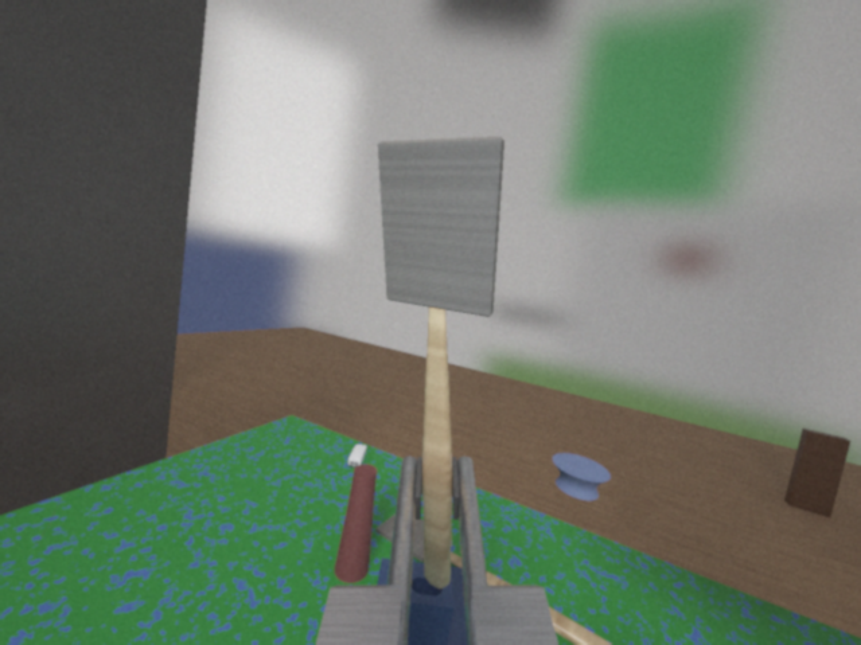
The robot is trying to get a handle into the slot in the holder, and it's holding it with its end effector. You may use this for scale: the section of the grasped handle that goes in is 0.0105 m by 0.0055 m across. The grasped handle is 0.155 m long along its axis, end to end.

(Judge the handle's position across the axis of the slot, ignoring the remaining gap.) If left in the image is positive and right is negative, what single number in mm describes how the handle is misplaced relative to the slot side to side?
-3.8 mm
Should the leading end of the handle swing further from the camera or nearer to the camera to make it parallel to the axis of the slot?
Nearer
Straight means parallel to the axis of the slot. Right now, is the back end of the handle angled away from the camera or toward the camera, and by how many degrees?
Toward the camera, 18 degrees
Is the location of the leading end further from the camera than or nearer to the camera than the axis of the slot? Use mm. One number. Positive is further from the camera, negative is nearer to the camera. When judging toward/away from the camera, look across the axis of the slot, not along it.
-0.9
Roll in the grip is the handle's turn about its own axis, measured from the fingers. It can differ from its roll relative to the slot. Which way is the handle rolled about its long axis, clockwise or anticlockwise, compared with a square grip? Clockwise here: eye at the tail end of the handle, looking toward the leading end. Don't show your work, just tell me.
Clockwise
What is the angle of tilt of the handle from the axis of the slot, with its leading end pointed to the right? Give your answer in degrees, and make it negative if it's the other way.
6
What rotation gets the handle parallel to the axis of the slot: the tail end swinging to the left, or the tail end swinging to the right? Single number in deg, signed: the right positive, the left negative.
6
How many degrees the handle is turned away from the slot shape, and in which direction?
25° clockwise
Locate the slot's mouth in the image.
(426, 586)
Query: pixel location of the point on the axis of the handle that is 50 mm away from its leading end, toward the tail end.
(437, 488)
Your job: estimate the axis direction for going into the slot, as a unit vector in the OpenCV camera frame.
[-0.15, 0.98, 0.09]
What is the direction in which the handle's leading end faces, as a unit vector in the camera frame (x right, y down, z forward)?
[0.00, 0.92, 0.38]
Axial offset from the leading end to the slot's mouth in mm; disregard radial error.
3.6 mm
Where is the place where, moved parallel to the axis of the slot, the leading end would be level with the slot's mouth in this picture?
(435, 590)
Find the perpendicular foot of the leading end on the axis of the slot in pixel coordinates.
(428, 578)
